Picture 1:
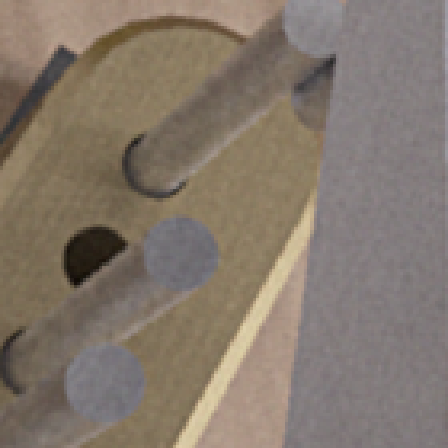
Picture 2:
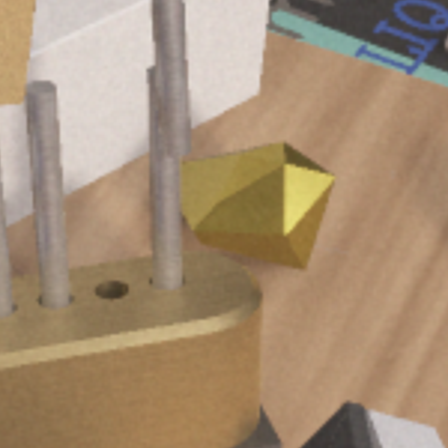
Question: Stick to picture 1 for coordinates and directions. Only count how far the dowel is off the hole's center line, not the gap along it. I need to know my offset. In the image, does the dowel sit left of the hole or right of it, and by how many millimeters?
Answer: Right of it, 9 mm
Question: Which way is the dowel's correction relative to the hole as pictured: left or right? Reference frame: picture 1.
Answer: Left
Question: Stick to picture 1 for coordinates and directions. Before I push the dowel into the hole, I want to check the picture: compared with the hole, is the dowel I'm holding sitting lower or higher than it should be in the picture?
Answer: higher
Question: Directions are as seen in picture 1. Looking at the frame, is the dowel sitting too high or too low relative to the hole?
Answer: Too high
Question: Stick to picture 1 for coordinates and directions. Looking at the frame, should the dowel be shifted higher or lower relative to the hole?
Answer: Lower
